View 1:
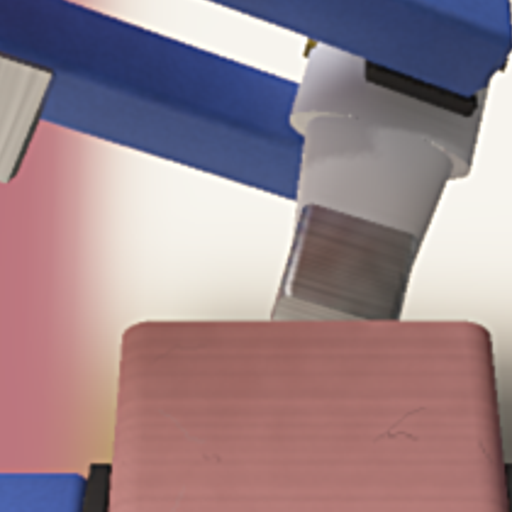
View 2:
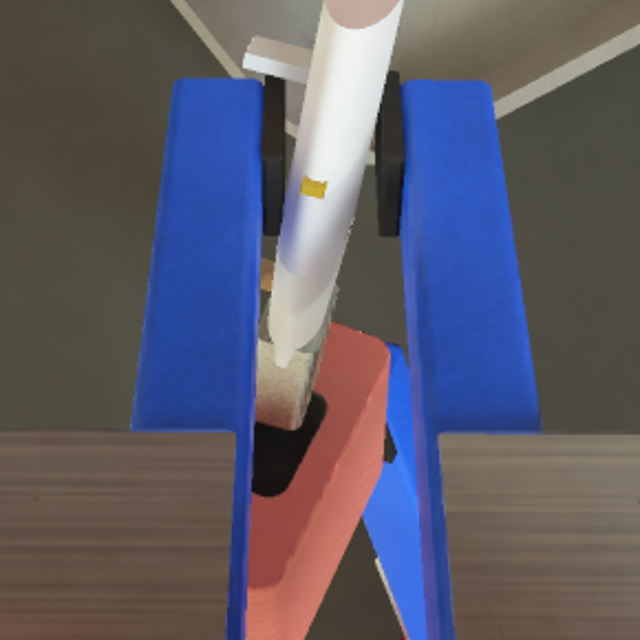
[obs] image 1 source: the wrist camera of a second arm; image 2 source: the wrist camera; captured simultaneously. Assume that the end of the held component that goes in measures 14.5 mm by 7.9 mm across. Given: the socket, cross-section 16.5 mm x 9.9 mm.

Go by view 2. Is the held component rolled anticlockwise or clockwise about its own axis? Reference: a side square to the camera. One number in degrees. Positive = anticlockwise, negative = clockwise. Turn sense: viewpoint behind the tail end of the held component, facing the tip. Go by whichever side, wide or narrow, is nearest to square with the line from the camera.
-5
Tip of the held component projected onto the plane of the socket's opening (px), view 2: [282, 416]
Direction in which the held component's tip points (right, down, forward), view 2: [-0.17, 0.84, 0.52]
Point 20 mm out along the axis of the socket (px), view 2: [268, 341]

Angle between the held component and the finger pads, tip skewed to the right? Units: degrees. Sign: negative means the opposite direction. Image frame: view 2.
-9

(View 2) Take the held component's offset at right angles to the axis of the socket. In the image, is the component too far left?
No

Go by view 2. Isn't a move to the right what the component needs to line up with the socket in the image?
No

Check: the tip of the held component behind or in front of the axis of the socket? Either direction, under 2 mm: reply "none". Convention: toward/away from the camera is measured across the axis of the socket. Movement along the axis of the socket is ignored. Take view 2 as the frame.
Behind

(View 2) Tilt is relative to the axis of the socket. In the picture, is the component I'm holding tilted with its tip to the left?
Yes

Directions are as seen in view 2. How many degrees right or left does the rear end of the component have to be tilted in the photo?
10° left.
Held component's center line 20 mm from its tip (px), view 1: [367, 195]
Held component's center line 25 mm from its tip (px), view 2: [314, 235]
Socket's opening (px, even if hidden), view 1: [304, 371]

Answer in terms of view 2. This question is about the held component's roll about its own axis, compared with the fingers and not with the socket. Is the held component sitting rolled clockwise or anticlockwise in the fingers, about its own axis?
Clockwise
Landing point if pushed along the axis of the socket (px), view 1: [333, 371]
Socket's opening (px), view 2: [271, 435]
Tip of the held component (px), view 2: [281, 387]
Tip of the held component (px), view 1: [332, 327]
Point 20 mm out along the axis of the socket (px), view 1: [303, 238]

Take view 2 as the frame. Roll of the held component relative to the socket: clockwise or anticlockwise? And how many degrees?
11 degrees anticlockwise
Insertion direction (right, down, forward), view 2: [-0.01, 0.74, 0.67]

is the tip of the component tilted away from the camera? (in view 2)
no

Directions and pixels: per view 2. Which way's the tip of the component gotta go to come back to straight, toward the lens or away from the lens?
Away

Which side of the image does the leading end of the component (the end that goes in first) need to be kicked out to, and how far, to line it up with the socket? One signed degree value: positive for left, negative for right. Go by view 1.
-14°

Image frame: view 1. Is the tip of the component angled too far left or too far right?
Too far left
